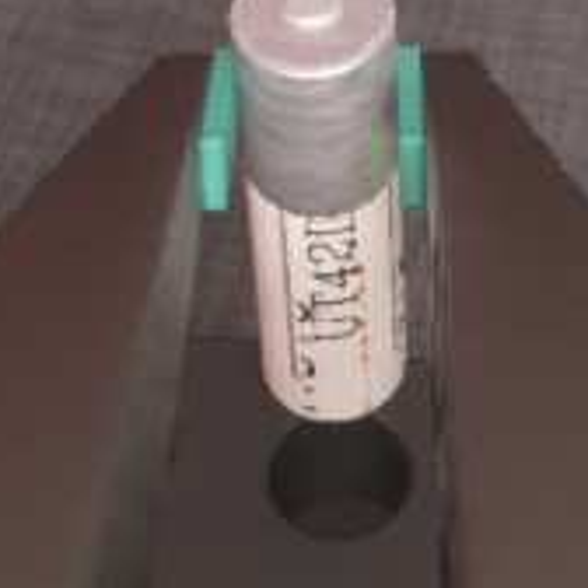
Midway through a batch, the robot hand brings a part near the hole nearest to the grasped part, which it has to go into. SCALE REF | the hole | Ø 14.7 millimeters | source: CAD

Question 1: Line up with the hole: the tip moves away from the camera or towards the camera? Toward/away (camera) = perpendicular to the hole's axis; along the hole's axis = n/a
towards

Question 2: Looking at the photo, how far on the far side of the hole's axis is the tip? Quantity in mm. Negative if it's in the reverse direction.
2.4

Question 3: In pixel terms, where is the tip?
(334, 359)

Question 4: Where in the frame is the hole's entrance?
(339, 468)

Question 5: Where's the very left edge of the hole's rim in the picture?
(268, 472)

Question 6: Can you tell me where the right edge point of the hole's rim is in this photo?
(409, 463)

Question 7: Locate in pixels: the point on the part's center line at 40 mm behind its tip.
(317, 89)

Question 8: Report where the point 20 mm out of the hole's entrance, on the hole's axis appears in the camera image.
(333, 346)

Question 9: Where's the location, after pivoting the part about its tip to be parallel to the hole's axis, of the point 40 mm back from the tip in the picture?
(322, 78)

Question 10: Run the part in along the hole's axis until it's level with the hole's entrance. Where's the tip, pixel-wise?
(338, 447)

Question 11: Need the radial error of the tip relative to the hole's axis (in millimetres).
2.4 mm
